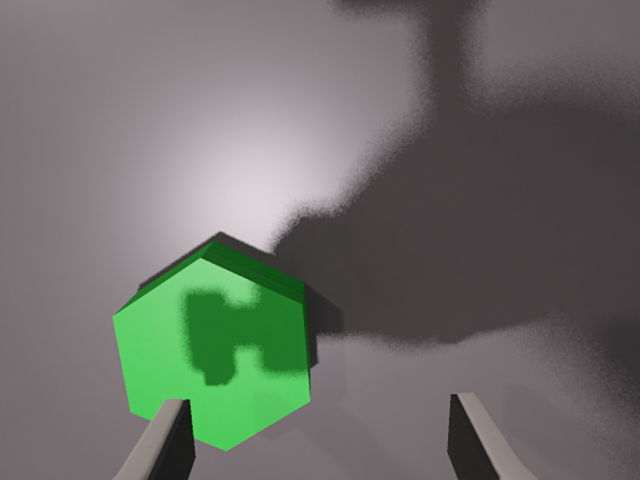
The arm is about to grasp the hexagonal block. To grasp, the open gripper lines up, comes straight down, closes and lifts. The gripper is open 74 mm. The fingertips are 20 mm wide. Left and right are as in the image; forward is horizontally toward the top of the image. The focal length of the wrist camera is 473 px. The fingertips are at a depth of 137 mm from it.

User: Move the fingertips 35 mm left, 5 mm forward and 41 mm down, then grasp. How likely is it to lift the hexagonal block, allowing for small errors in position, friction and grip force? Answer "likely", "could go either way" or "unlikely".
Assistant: could go either way

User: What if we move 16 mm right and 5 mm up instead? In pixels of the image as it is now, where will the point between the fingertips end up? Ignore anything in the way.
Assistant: (378, 436)

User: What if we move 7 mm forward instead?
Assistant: (321, 403)

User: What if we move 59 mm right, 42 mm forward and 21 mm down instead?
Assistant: (509, 264)

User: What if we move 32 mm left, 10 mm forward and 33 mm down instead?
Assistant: (229, 343)
